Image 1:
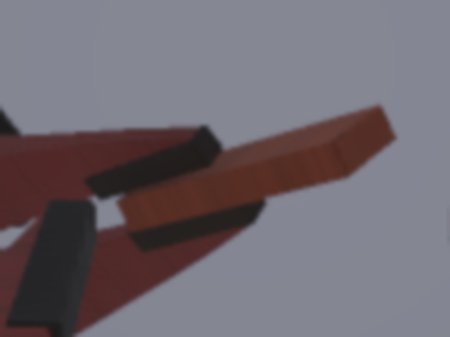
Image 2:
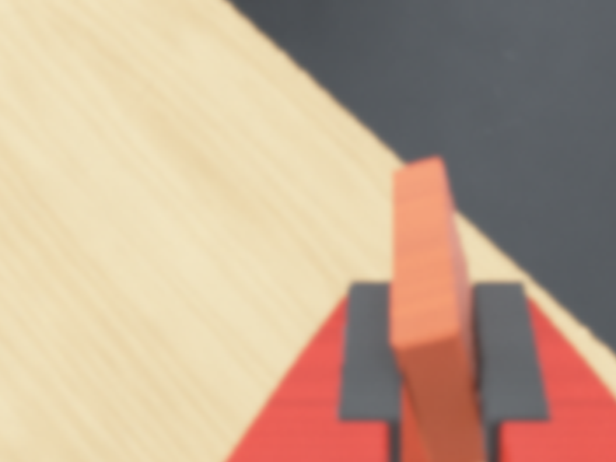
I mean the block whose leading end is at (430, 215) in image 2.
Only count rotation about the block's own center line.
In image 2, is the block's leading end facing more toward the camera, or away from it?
Away
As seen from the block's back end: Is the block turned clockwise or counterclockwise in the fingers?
Counterclockwise
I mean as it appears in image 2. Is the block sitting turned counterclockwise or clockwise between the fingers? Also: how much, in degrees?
Counterclockwise, 15.0°
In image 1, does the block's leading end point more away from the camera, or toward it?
Toward
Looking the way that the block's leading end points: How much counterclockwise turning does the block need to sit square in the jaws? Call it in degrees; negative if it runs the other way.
-15.0
